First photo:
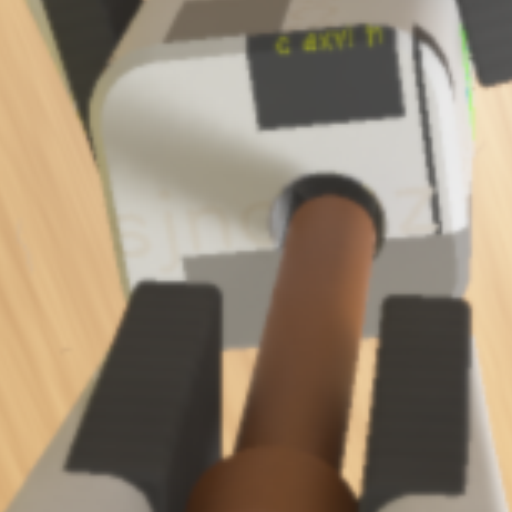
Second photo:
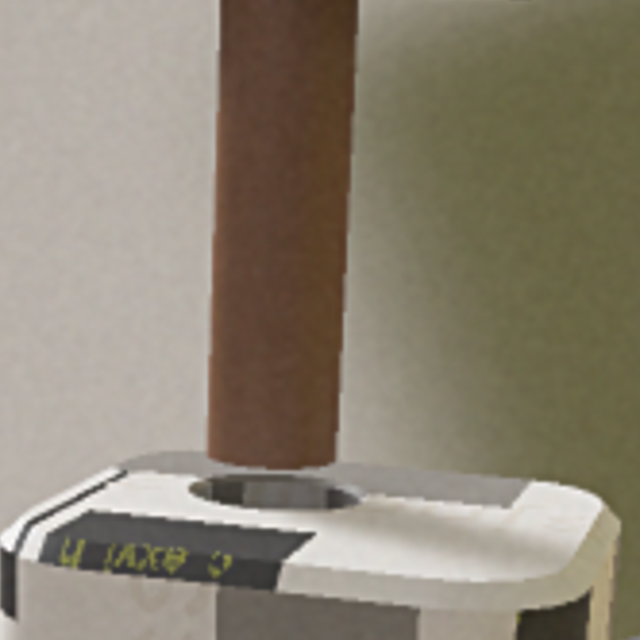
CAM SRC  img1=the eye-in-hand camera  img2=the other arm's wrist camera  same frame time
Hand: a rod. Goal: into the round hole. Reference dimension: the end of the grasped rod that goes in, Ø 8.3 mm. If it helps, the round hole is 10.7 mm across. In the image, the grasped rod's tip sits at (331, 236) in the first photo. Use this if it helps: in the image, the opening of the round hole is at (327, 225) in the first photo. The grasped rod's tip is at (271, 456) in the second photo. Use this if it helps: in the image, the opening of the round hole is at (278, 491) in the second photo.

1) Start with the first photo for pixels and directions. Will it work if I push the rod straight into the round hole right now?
Yes. It's lined up and straight, so push it straight in.
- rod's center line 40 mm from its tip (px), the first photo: (286, 466)
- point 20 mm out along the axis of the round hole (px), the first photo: (307, 324)
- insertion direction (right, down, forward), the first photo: [0.06, -0.35, 0.94]
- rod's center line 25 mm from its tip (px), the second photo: (287, 50)
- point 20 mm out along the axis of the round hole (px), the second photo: (291, 172)
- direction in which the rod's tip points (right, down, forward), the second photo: [-0.06, 0.96, 0.26]
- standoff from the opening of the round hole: 2.2 mm
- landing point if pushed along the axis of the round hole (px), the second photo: (270, 490)
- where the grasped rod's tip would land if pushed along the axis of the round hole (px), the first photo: (333, 226)
